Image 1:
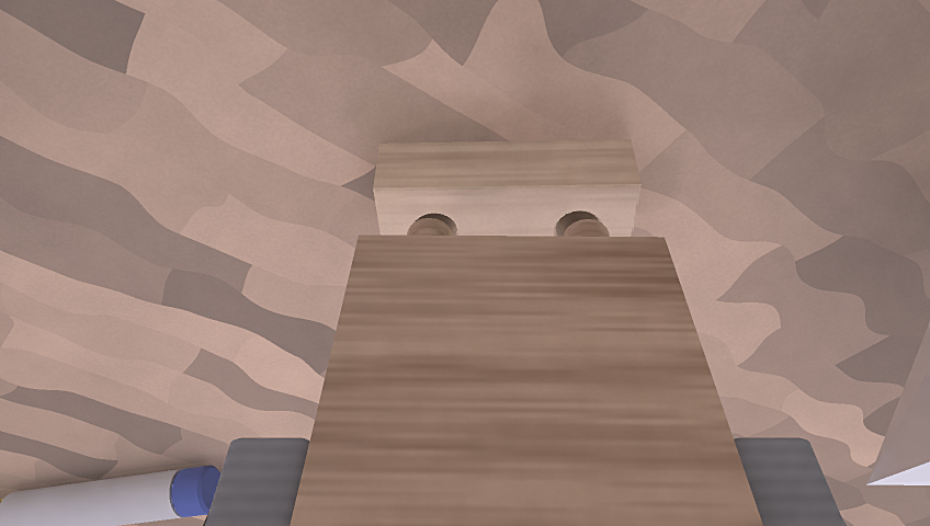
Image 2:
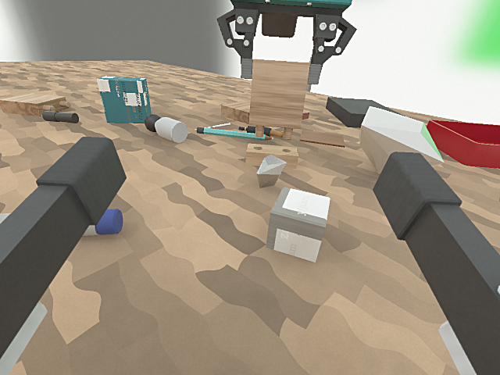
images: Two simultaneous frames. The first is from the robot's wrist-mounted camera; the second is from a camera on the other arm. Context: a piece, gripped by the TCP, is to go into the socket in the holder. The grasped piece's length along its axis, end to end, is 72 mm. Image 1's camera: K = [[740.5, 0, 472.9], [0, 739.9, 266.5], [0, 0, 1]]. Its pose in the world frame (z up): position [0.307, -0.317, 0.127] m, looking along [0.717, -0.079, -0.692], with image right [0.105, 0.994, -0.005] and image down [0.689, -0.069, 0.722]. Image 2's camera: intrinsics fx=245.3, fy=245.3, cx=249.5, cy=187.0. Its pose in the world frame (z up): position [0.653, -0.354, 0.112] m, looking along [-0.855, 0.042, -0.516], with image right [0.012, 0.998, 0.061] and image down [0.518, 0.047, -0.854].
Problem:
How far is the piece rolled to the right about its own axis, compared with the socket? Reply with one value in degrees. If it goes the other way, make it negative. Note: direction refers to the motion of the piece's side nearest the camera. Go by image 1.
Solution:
+1
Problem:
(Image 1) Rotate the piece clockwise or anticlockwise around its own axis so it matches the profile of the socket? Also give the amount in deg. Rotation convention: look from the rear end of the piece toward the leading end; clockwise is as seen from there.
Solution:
1° anticlockwise
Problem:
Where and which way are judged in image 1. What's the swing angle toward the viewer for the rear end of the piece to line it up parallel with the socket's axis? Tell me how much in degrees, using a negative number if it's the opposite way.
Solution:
-9
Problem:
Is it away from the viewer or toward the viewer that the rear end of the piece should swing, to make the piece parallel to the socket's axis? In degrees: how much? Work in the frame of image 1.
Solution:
9° away
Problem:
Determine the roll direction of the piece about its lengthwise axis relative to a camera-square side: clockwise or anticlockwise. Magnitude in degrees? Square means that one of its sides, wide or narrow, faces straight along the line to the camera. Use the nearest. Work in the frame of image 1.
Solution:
4° clockwise
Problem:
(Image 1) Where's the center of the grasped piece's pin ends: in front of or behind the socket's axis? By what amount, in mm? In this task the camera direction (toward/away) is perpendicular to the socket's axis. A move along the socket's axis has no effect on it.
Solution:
7.6 mm in front
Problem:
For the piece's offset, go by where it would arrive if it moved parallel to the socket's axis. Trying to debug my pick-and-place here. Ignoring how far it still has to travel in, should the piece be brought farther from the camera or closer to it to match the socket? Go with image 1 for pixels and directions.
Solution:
Farther
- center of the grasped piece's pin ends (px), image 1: [507, 236]
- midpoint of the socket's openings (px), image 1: [506, 230]
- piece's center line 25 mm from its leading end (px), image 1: [511, 323]
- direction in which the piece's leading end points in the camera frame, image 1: [0.01, -0.60, 0.80]
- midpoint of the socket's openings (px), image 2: [272, 149]
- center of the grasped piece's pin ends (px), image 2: [273, 137]
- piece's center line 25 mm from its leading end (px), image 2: [275, 113]
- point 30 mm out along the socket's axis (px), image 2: [275, 120]
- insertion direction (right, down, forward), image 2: [-0.06, 0.85, 0.52]
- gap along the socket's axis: 9.8 mm
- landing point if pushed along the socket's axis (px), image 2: [272, 146]
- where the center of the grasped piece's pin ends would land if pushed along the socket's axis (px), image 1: [506, 202]
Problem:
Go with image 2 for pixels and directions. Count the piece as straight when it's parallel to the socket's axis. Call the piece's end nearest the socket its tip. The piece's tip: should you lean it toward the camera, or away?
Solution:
away
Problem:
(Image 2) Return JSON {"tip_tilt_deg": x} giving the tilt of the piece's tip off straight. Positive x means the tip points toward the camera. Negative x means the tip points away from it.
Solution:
{"tip_tilt_deg": 9}
